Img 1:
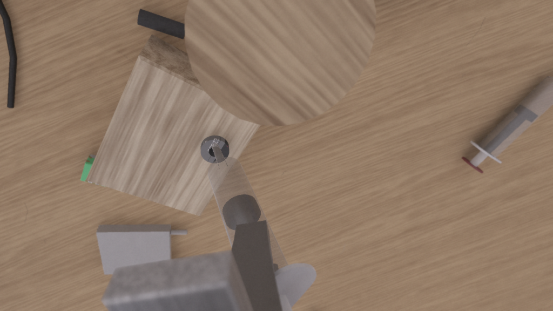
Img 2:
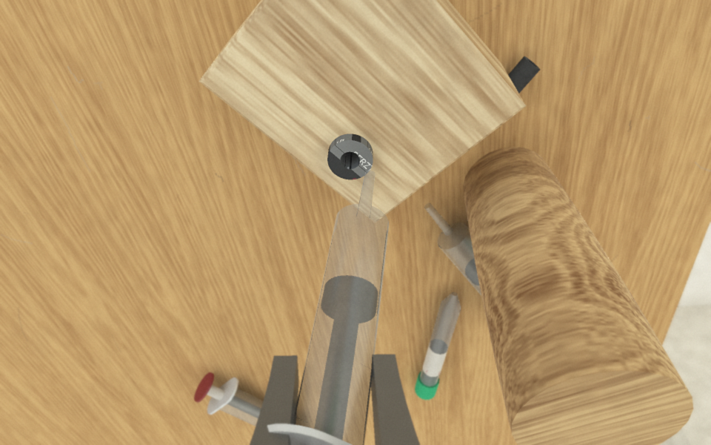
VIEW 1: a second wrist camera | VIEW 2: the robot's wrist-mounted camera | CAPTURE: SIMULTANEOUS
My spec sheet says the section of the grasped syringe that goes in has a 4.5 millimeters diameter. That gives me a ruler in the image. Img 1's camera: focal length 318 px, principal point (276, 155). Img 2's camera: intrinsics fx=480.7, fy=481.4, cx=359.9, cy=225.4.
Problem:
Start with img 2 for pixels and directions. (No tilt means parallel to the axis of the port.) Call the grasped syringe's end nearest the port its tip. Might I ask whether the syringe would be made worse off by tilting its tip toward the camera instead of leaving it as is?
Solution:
Yes
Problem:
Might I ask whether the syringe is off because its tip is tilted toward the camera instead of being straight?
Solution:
Yes
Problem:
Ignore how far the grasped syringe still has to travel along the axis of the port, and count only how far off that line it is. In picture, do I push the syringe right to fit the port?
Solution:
No
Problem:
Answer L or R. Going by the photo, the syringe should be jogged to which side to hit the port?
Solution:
L
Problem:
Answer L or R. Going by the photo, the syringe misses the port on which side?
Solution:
R
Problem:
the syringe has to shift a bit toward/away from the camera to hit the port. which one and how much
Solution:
toward, 2 mm
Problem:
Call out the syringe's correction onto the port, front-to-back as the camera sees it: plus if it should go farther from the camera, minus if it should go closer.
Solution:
-2 mm
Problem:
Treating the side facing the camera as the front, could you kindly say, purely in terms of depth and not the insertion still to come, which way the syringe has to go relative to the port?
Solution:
Toward the front
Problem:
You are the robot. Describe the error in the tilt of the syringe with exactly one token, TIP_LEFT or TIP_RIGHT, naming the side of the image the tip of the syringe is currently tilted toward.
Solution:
TIP_RIGHT
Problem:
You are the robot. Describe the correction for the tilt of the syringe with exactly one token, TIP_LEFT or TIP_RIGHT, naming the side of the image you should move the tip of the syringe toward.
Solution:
TIP_LEFT
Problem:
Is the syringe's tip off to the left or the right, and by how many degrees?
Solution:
The right, 6°
